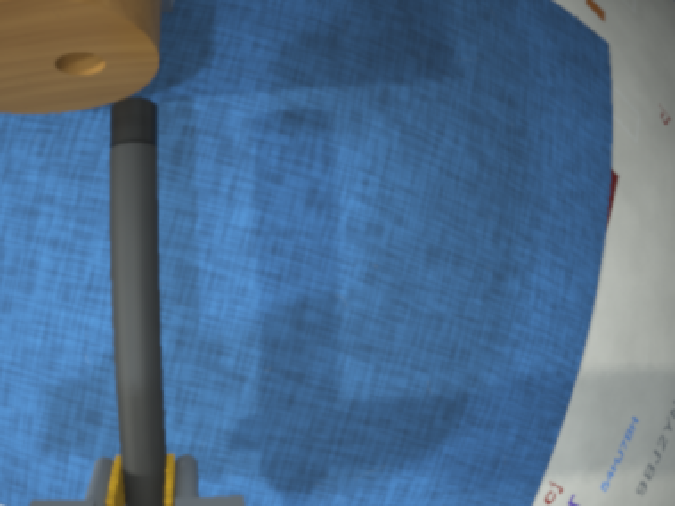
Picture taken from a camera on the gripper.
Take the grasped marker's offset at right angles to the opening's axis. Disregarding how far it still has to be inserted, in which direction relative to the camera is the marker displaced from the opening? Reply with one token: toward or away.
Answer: away
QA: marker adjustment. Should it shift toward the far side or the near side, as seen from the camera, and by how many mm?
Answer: Near side, 7 mm
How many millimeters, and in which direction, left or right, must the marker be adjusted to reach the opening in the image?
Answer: 16 mm, left
